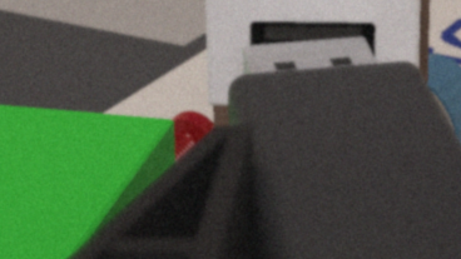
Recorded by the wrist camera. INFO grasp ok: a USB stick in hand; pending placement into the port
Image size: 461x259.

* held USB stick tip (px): (304, 61)
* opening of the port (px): (312, 45)
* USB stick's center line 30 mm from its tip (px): (363, 213)
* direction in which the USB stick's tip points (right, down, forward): [-0.20, -0.32, 0.92]
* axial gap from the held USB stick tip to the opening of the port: 3.0 mm
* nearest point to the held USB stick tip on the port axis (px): (311, 56)
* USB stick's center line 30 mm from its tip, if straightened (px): (285, 206)
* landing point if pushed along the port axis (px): (305, 50)
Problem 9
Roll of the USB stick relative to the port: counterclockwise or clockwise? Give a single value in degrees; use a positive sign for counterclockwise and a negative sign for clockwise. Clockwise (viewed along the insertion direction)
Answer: +1
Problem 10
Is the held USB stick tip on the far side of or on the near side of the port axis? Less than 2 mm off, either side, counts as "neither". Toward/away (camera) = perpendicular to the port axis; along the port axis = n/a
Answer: neither
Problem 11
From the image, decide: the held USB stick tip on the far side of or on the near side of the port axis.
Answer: far side
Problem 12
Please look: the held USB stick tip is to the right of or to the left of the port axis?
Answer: left
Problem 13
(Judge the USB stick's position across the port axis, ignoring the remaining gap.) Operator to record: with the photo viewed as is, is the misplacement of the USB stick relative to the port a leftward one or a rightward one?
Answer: Leftward
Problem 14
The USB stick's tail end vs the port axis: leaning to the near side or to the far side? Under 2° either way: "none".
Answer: none
